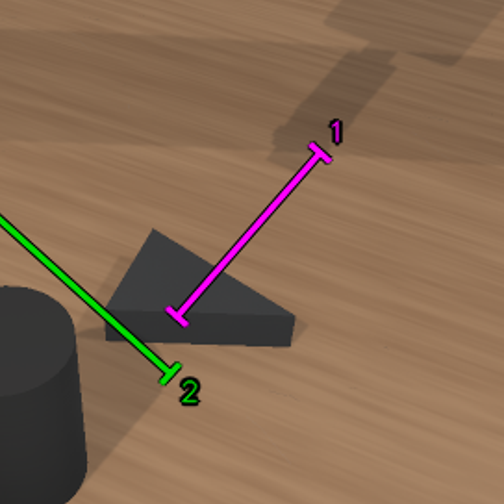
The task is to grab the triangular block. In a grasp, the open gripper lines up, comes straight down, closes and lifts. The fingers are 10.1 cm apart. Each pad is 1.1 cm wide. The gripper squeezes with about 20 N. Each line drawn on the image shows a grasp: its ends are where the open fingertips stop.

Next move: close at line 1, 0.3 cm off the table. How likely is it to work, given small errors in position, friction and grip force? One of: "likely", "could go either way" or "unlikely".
unlikely
